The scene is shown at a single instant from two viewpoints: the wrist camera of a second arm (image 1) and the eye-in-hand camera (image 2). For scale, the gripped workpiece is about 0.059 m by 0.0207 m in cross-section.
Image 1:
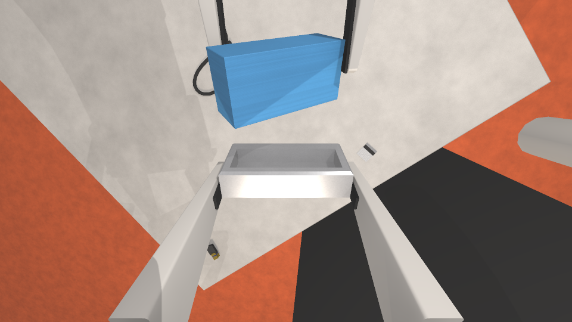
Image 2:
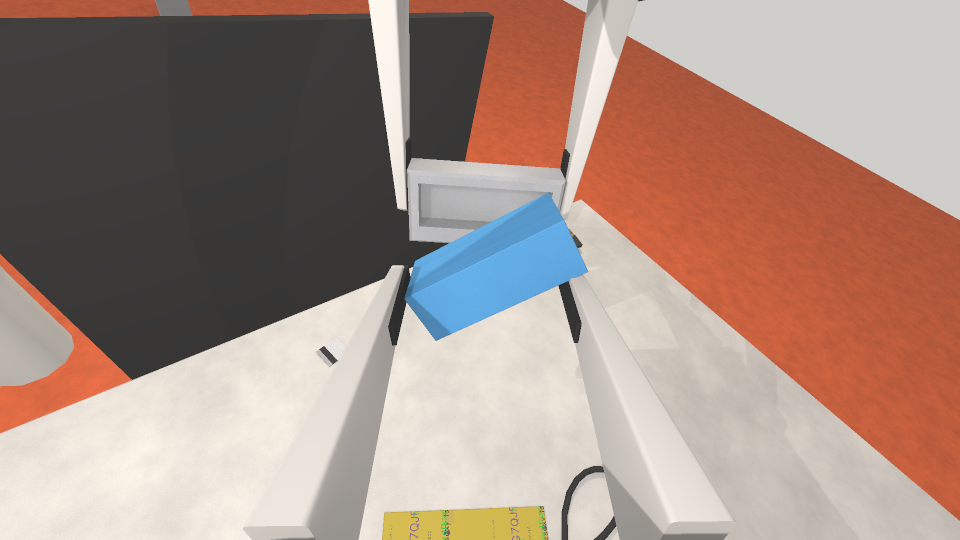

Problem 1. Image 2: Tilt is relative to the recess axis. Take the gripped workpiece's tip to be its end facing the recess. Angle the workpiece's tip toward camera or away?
toward
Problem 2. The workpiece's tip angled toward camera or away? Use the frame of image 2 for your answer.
away
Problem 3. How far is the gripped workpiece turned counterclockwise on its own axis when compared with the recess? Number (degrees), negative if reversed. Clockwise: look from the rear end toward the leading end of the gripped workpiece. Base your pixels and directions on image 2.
+33
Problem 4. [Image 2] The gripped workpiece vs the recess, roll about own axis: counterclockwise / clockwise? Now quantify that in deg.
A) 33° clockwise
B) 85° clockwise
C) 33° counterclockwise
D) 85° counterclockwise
C
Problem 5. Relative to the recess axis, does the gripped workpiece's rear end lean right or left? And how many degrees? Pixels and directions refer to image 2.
right, 1°
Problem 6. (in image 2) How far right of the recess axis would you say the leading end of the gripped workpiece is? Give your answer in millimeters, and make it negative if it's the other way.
+2.5
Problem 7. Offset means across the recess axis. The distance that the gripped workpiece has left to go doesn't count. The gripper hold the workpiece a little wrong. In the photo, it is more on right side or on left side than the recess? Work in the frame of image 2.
Right side
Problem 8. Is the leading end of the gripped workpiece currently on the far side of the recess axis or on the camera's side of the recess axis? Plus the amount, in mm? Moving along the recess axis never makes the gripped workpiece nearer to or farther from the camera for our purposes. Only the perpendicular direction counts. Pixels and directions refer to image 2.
far side, 2.5 mm
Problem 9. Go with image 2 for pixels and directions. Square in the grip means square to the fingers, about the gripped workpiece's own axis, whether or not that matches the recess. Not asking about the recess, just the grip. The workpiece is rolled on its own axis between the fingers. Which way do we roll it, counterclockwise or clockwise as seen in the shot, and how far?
Clockwise, 27°
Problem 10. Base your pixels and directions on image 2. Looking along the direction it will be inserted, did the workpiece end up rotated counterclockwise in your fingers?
Yes
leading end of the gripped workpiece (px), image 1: [280, 105]
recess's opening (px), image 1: [286, 157]
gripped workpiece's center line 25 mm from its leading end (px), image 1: [279, 52]
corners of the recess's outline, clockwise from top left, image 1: [237, 148], [335, 148], [342, 167], [229, 167]
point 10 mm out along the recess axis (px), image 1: [286, 141]
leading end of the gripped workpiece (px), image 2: [491, 249]
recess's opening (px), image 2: [484, 209]
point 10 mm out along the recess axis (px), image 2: [484, 220]
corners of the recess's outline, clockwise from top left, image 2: [418, 183], [553, 192], [544, 234], [419, 226]
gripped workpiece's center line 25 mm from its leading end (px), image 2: [494, 279]
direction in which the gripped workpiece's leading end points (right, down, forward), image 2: [-0.01, -0.47, 0.88]
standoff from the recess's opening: 29.6 mm
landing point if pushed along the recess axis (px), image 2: [489, 214]
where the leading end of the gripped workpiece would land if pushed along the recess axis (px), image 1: [281, 155]
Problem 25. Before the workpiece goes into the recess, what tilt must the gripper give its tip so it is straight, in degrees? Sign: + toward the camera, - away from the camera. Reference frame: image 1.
+8°
